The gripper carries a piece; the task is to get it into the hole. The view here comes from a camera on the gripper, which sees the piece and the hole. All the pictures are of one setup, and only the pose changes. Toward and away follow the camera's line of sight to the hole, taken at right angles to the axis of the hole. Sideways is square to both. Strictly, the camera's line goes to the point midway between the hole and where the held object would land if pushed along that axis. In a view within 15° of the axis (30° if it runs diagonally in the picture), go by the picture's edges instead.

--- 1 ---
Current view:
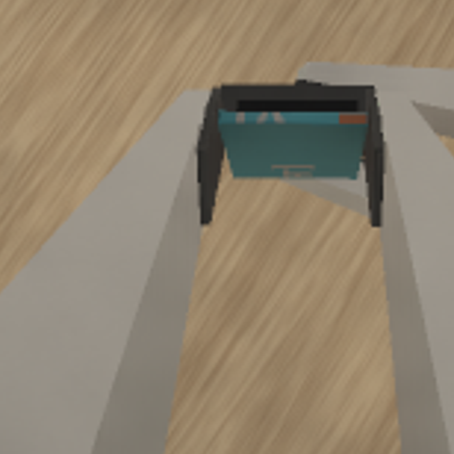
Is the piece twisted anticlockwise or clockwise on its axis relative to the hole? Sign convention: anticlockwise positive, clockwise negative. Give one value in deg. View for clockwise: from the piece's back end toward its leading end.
-1
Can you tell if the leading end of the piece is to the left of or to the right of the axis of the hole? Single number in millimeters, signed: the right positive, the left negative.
-0.4
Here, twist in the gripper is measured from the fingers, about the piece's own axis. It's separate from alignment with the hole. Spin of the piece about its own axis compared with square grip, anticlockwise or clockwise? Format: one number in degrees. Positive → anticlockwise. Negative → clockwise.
0
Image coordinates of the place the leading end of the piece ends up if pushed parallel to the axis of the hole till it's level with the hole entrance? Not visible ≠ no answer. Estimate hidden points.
(295, 176)

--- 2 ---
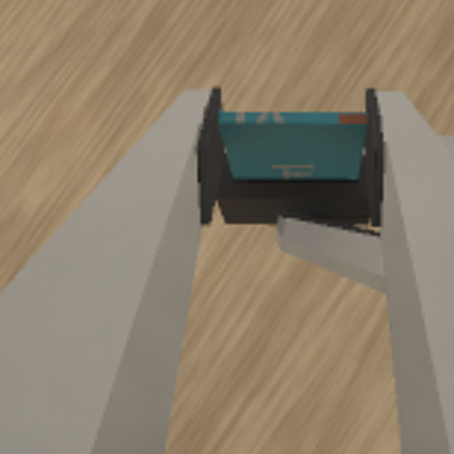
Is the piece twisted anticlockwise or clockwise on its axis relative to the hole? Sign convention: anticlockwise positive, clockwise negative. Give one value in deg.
0
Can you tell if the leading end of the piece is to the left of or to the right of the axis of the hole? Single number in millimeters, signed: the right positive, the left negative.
0.0
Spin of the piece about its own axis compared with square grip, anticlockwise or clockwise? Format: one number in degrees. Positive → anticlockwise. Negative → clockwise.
0
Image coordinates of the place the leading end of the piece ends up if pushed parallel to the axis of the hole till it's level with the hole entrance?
(295, 176)

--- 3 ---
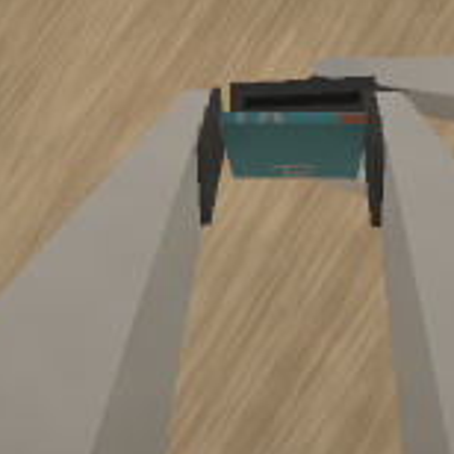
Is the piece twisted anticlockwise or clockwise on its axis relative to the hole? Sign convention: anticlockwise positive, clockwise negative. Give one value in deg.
0
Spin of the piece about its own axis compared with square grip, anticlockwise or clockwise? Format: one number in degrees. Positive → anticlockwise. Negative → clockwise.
0
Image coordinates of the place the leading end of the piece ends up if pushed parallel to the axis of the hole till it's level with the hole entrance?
(303, 184)

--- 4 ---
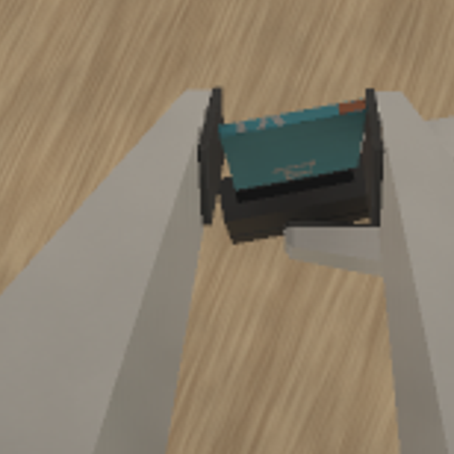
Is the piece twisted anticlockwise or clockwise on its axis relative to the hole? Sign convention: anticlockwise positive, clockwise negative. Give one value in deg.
0
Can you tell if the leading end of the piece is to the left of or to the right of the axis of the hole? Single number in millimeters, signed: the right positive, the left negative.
0.2
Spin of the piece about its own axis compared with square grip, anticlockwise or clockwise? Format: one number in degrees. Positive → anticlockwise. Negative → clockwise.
12
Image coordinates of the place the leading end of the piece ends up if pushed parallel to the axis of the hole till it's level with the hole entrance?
(296, 186)

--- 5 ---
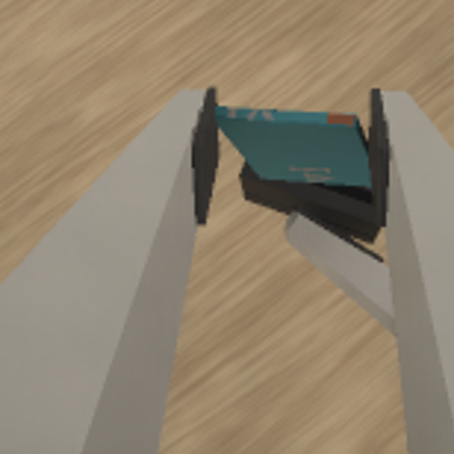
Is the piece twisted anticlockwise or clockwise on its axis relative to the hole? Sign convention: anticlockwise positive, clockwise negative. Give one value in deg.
12
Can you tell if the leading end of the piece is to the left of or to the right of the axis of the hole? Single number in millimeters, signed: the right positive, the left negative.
0.3
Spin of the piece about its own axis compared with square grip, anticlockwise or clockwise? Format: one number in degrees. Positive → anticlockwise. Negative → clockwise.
-8
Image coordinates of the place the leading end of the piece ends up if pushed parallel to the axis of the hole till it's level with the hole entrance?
(319, 191)
